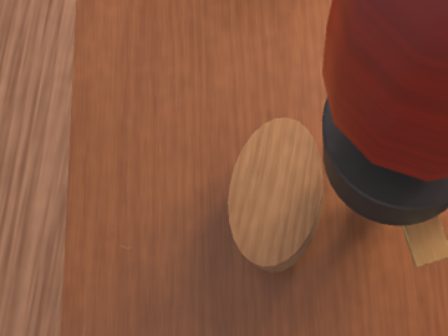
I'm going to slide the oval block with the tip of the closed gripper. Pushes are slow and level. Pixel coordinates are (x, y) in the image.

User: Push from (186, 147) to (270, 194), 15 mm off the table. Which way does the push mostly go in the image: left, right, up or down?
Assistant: right

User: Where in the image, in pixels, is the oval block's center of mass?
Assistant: (278, 196)

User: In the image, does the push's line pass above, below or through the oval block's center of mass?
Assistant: Through it

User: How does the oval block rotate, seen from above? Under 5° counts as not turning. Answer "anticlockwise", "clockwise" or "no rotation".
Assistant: no rotation
